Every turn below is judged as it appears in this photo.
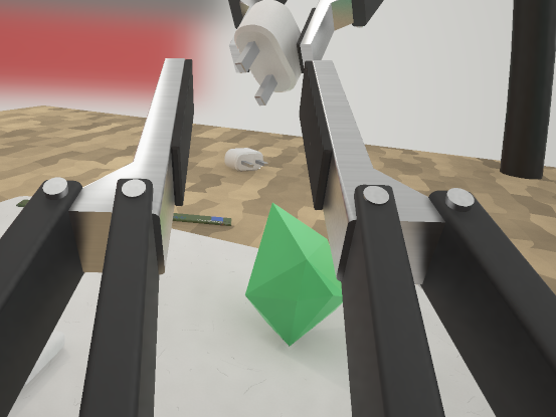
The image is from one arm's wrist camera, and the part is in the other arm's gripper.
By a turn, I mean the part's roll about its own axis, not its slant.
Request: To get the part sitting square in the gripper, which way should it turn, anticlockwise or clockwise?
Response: Clockwise
